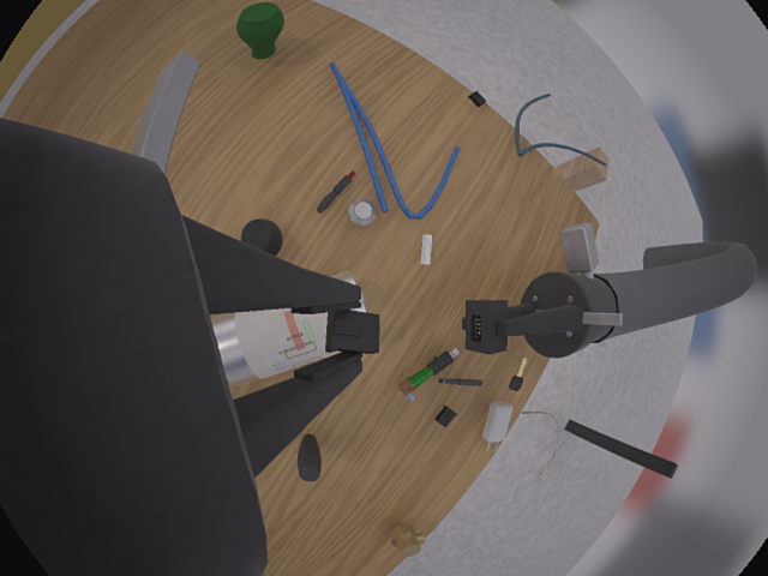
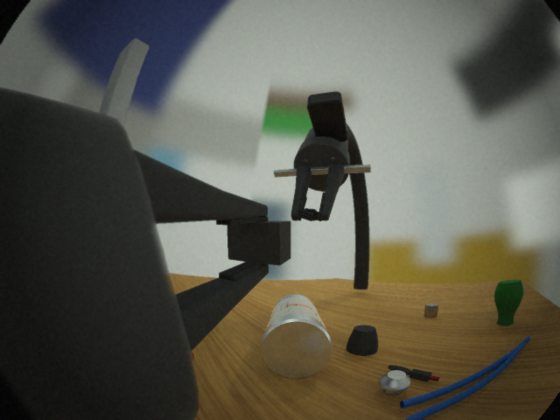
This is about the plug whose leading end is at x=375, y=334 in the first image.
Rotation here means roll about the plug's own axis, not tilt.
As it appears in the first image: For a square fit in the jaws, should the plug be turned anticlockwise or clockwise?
clockwise
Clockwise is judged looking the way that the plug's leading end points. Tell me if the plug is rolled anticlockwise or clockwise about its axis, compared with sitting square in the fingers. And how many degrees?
anticlockwise, 16°
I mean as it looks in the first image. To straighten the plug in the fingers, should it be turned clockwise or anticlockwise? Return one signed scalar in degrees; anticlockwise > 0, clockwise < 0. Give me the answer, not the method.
-16
